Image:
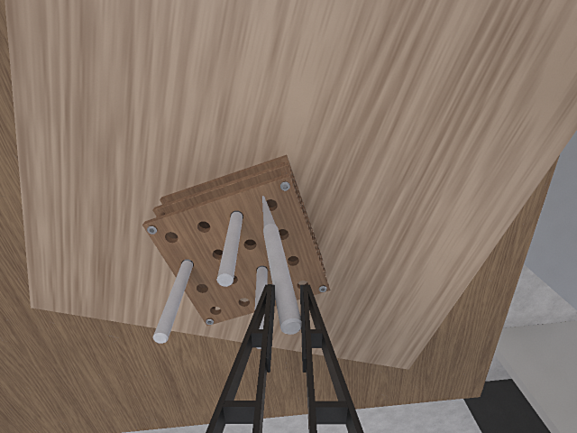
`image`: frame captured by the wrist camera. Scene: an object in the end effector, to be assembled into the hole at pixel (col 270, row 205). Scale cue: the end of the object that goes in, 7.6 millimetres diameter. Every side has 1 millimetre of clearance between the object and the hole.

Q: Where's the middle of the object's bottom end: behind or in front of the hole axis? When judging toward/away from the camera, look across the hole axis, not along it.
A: in front
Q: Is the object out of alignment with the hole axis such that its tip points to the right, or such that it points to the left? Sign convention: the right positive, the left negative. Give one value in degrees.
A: -6
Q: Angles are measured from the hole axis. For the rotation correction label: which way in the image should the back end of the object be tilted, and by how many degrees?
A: Left, 6°
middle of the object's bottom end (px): [263, 196]
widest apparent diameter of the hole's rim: 13 px
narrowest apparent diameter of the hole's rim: 12 px
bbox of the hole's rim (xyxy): [264, 199, 277, 211]
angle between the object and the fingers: 10 degrees
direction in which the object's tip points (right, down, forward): [-0.16, -0.48, 0.86]
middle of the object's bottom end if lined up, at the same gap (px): [270, 209]
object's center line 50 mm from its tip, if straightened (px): [261, 234]
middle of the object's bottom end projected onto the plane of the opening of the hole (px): [263, 193]
